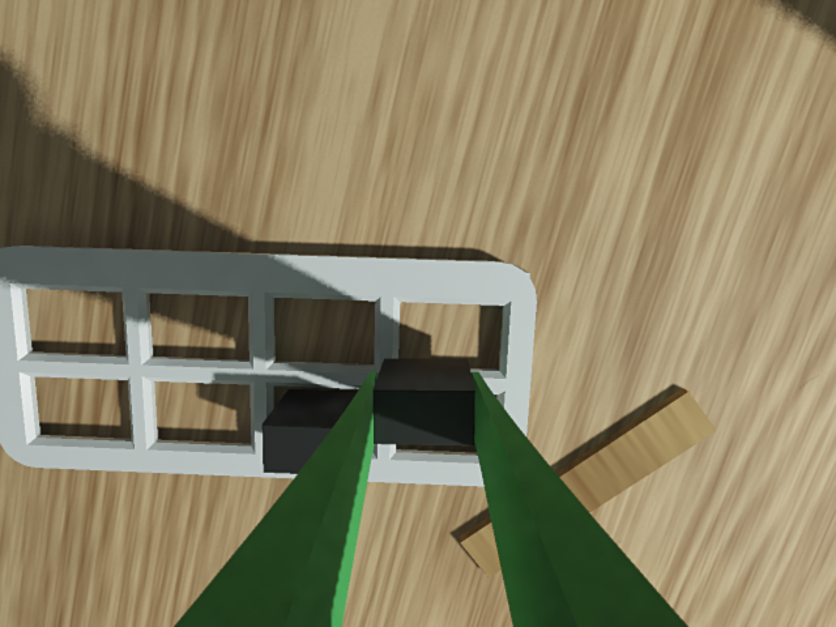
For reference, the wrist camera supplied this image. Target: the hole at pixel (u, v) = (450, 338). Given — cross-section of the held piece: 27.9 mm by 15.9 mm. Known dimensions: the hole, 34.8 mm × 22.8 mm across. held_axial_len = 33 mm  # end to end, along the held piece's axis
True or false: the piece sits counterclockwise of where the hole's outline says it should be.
True.

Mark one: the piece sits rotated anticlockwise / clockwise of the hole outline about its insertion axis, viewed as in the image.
anticlockwise

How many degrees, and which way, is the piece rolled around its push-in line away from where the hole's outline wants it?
2° counterclockwise.

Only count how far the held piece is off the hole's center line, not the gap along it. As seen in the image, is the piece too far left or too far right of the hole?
Too far left

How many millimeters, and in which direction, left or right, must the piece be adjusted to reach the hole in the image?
9.9 mm, right

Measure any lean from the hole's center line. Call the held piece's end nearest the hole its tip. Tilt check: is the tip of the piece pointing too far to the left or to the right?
right

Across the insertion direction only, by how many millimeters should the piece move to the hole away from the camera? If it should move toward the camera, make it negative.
-13.2 mm

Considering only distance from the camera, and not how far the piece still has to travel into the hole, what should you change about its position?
Move it closer to the camera

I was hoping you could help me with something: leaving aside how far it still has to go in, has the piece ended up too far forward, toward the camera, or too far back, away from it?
back
